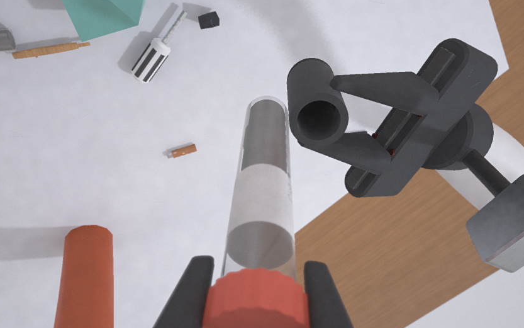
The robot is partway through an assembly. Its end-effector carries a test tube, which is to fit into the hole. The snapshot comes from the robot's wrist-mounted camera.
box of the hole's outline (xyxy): [297, 100, 340, 140]
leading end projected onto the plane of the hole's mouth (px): (267, 110)
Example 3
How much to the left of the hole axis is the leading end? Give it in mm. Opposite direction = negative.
28
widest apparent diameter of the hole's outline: 44 px
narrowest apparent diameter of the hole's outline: 39 px
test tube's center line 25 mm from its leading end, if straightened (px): (265, 136)
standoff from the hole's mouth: 6 mm
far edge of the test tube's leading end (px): (269, 131)
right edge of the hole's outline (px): (340, 118)
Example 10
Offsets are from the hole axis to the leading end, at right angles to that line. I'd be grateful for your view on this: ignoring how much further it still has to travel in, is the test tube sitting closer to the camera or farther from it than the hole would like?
closer
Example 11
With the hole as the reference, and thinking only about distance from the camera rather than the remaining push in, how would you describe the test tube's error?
Closer to the camera than the target
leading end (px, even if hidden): (266, 114)
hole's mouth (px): (318, 121)
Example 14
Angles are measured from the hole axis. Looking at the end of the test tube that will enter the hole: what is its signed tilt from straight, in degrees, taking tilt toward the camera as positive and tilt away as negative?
2°
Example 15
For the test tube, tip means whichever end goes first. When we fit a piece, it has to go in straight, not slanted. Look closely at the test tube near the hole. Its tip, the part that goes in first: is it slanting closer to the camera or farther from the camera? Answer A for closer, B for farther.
A
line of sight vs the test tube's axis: 26°
